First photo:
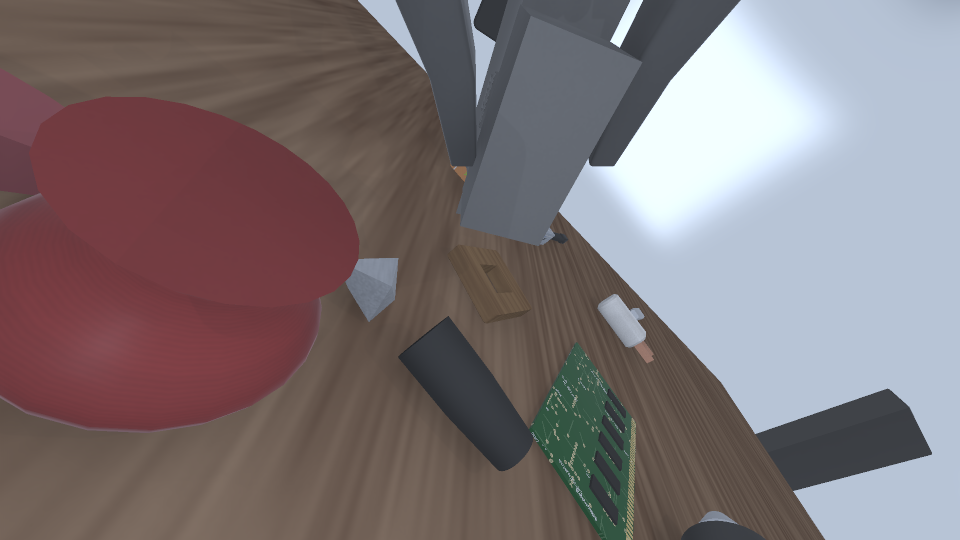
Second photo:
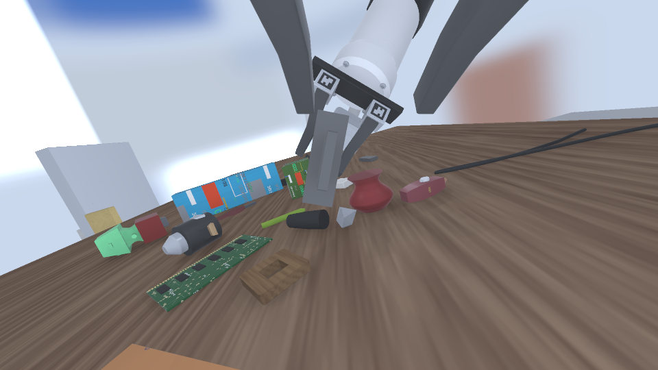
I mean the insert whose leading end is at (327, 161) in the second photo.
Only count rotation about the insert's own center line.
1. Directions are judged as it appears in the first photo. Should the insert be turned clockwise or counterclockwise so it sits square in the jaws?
counterclockwise
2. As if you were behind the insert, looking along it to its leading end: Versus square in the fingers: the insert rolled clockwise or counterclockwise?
clockwise
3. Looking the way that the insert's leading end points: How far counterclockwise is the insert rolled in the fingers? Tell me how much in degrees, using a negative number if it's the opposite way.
-18
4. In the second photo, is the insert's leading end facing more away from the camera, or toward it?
toward
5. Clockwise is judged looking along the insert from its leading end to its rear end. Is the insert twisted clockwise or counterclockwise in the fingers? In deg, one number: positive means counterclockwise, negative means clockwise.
18
